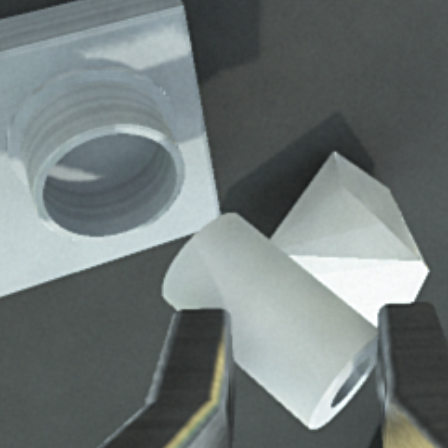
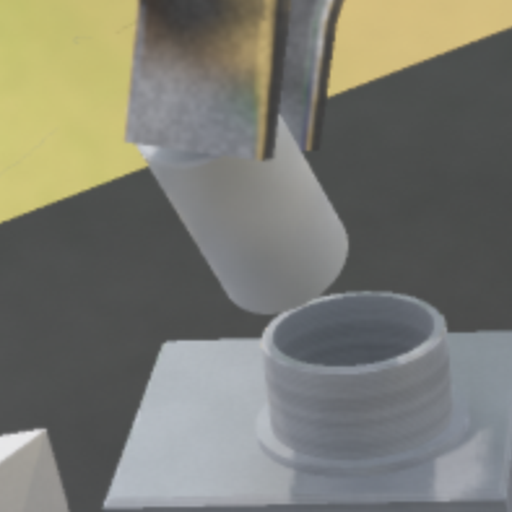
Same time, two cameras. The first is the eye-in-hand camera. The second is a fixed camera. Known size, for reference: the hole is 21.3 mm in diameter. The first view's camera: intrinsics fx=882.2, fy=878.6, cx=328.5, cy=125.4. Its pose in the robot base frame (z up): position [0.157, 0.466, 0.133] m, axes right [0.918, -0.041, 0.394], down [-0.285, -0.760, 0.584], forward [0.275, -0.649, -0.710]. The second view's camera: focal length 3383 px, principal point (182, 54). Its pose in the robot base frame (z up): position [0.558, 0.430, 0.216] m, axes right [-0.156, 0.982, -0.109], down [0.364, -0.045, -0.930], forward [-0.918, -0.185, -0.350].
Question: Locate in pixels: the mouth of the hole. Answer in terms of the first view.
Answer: (111, 187)
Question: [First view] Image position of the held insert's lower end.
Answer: (203, 257)
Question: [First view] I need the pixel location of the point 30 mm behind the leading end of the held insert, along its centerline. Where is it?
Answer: (350, 382)
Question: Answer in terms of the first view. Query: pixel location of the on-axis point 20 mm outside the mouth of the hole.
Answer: (142, 274)
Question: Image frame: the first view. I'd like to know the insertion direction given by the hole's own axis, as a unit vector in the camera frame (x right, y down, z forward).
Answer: [-0.39, -0.58, 0.71]
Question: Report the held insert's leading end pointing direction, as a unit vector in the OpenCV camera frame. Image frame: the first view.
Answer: [-0.76, -0.55, 0.36]
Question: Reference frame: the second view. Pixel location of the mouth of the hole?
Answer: (353, 330)
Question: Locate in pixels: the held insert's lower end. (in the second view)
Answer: (285, 259)
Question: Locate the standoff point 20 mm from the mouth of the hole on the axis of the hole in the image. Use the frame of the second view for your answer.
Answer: (339, 190)
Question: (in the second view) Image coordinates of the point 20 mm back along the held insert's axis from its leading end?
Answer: (227, 162)
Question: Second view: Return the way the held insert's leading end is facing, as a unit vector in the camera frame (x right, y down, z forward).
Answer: [0.37, 0.64, 0.67]
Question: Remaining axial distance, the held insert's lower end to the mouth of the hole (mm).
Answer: 15 mm
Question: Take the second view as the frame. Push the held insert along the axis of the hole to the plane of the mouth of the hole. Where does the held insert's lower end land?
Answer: (296, 364)
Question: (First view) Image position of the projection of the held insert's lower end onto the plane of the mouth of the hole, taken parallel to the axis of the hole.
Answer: (177, 196)
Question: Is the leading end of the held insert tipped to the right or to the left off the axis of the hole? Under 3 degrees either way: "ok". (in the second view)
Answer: Right
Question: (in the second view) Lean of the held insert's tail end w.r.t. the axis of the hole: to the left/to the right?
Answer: Left
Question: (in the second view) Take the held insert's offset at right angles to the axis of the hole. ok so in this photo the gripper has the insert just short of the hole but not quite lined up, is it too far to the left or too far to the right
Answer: too far to the left
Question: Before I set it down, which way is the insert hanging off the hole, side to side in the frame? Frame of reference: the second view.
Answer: Left
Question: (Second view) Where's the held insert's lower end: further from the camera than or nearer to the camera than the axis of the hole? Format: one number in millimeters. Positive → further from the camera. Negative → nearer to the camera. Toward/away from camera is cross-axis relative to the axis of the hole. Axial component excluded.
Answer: -9
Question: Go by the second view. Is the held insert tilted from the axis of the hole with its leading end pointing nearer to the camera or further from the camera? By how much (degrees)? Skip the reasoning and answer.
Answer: Further, 25 degrees
